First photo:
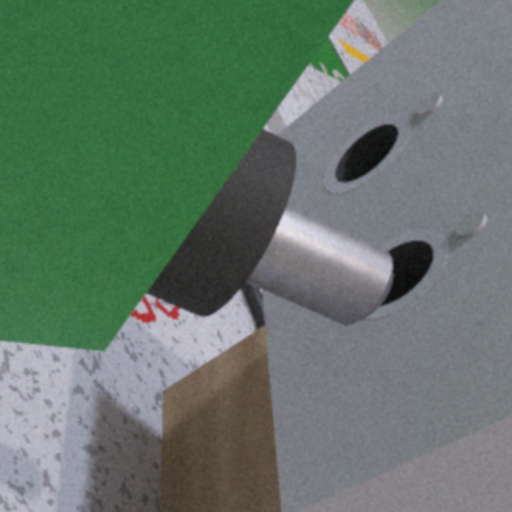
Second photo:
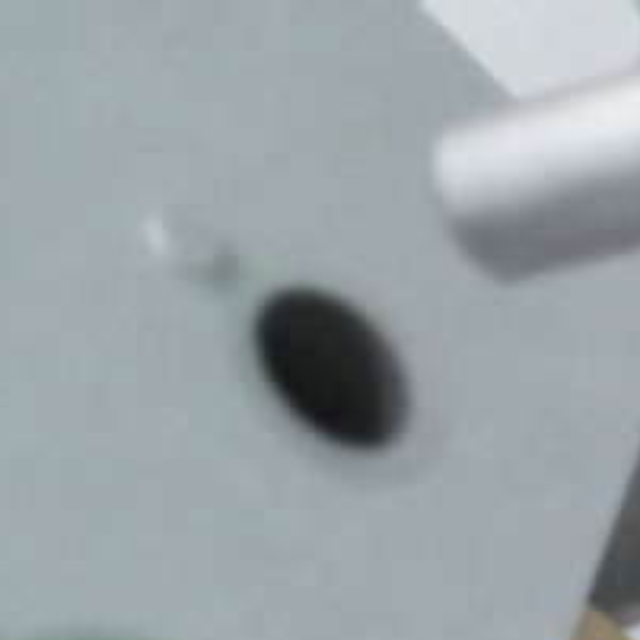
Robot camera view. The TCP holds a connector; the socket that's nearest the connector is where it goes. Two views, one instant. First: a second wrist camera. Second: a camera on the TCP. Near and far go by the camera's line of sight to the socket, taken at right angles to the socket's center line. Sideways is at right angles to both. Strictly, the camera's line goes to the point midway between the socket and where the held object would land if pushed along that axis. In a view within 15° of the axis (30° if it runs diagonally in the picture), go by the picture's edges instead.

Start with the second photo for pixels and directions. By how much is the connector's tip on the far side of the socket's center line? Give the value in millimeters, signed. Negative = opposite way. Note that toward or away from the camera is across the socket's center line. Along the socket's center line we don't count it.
+5.9
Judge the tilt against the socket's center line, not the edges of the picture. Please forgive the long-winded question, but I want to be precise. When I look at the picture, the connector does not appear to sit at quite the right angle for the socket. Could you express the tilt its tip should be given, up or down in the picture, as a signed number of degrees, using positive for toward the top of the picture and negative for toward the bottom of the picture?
-19°
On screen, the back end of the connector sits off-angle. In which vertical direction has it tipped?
Down
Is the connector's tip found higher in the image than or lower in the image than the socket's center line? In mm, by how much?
Higher, 1.2 mm
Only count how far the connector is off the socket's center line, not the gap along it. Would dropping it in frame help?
Yes
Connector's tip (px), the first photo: [372, 292]
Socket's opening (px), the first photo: [394, 274]
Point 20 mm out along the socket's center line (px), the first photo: [233, 92]
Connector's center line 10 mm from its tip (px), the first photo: [252, 237]
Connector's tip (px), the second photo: [469, 206]
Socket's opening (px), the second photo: [335, 369]
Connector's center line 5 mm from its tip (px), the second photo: [593, 172]
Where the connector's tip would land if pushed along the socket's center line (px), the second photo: [398, 266]
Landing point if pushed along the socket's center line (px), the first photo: [404, 326]
